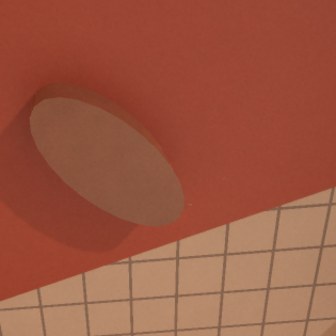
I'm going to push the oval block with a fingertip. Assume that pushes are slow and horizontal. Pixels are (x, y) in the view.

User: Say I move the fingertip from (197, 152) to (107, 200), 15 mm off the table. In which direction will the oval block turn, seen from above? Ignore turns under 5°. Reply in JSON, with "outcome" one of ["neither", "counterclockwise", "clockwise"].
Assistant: {"outcome": "clockwise"}

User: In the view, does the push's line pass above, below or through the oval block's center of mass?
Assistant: Below it

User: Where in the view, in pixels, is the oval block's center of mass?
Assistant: (107, 155)
